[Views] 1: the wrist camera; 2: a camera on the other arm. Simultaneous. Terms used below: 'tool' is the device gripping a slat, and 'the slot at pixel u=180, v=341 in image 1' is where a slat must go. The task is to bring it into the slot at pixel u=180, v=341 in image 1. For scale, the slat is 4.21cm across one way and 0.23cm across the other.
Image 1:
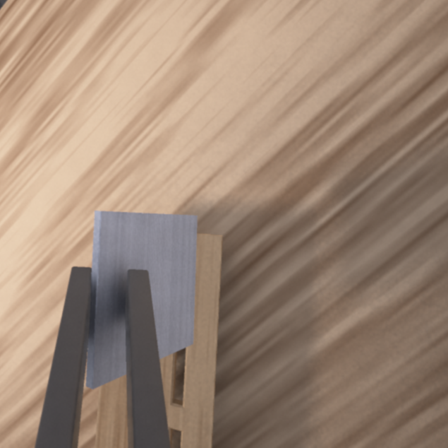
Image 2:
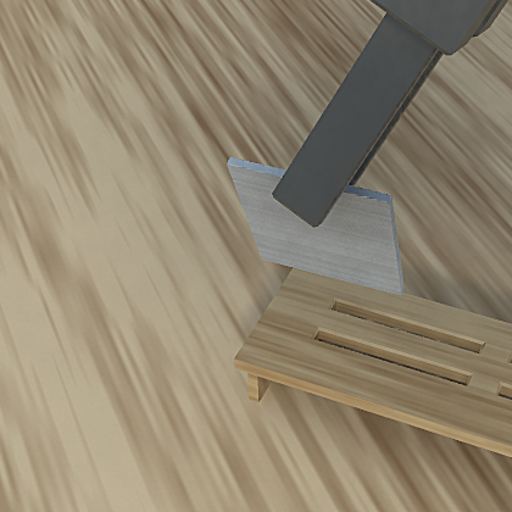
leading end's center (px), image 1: [192, 278]
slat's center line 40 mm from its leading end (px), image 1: [116, 293]
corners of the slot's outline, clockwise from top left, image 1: [179, 278], [189, 280], [182, 406], [172, 403]
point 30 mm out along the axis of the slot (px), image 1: [162, 374]
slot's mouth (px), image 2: [405, 325]
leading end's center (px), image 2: [332, 274]
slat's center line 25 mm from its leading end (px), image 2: [320, 229]
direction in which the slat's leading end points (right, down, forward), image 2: [0.09, 0.51, 0.85]
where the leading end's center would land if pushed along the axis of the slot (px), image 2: [331, 293]
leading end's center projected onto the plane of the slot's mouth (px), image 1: [195, 275]

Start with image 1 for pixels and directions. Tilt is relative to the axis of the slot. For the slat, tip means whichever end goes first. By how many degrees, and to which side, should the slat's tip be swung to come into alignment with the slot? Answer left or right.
20 degrees, left

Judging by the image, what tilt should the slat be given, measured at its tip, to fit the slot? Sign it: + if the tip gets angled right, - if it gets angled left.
-20°

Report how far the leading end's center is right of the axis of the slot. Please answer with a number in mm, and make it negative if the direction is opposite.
5.6

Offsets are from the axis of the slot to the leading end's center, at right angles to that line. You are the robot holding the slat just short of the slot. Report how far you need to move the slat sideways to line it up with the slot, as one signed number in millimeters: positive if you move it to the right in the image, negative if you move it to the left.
-5.6 mm

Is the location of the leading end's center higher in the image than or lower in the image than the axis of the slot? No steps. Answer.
higher

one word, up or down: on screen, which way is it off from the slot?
up

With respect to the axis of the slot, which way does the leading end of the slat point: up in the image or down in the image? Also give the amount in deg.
down, 2°

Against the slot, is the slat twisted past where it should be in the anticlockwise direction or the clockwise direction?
anticlockwise

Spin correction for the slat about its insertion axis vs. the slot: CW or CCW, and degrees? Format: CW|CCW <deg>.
CW 2

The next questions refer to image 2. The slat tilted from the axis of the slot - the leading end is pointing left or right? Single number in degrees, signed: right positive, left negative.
7

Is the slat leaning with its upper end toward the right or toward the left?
Its upper end is leaning toward the left.
